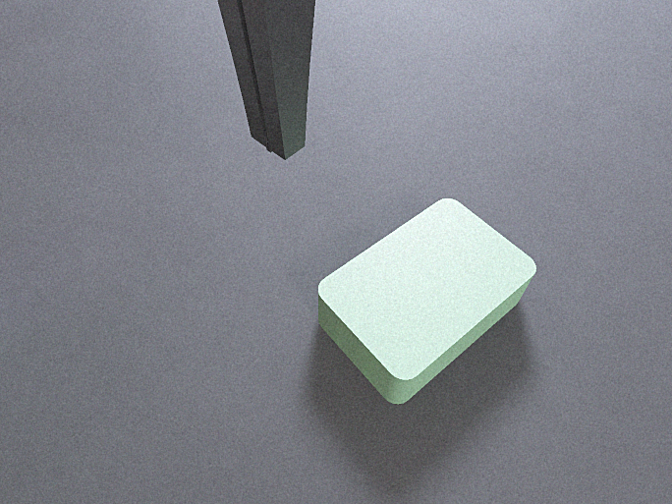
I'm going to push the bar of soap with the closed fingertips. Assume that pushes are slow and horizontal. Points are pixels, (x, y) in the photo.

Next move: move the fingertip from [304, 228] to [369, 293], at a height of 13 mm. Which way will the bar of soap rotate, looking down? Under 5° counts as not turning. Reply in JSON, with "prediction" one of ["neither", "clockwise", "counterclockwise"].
{"prediction": "counterclockwise"}
